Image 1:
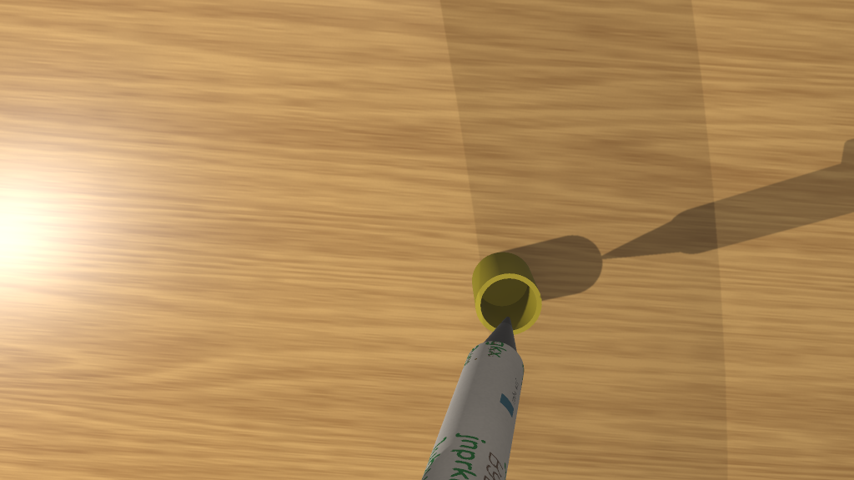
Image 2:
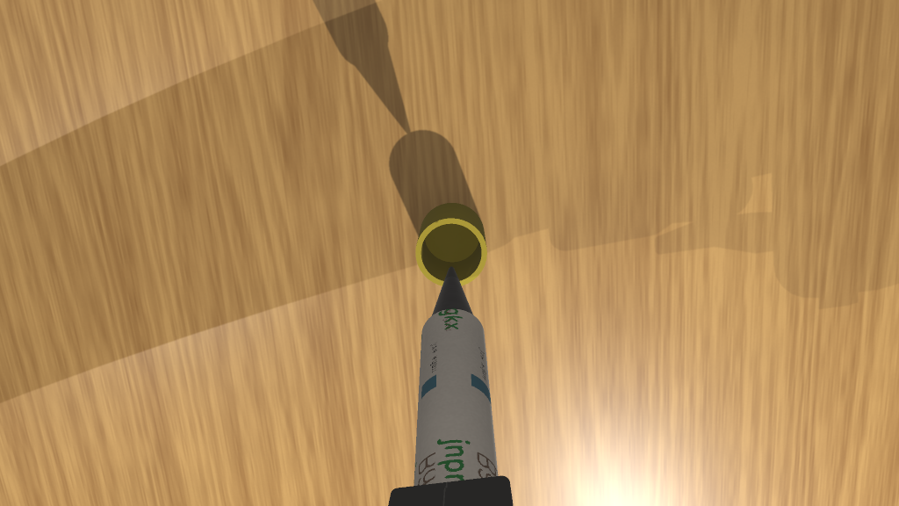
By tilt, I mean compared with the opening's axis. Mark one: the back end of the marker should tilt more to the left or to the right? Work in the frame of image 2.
left
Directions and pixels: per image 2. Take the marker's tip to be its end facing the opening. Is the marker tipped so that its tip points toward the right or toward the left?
Its tip points toward the left.
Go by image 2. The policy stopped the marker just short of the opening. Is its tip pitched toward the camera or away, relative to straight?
Its tip is pitched toward the camera.
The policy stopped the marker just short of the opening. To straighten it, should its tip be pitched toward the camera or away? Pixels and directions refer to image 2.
Its tip should be pitched away from the camera.
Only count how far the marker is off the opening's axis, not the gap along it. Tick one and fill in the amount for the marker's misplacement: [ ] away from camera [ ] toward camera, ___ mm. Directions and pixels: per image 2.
Away from camera, 1.7 mm
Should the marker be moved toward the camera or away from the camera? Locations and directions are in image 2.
toward the camera
